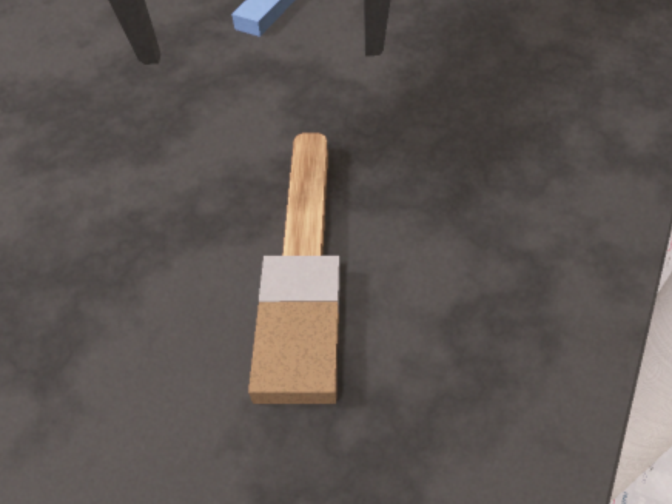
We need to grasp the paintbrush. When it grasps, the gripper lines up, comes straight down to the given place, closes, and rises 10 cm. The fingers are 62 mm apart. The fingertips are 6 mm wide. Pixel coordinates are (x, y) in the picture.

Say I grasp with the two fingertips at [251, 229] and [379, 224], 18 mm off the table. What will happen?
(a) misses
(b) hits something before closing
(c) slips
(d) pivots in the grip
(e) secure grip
a
